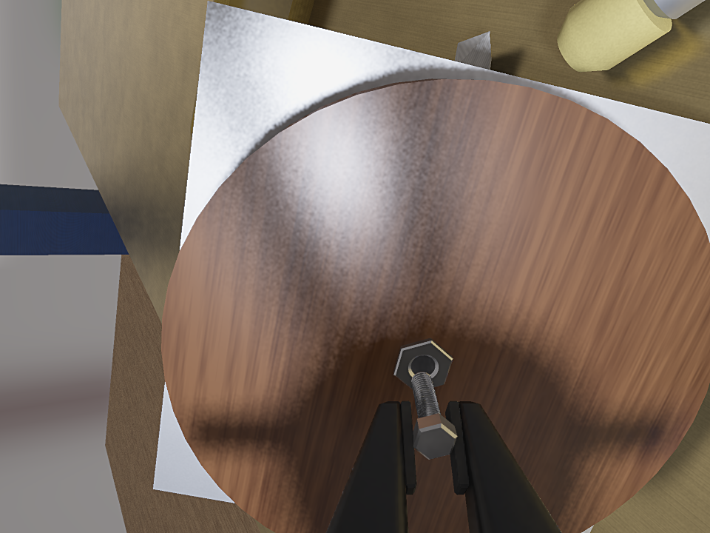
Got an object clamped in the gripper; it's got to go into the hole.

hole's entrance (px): (423, 367)
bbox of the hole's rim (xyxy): [411, 357, 435, 378]
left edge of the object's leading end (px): (411, 382)
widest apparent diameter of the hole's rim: 25 px
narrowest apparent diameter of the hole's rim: 21 px
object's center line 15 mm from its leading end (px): (430, 420)
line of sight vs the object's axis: 34°
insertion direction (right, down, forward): [0.00, -0.35, 0.94]
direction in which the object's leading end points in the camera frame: [0.00, -0.35, 0.94]
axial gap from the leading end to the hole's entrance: 10.3 mm
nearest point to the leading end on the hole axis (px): (428, 390)
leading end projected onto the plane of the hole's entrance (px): (416, 357)
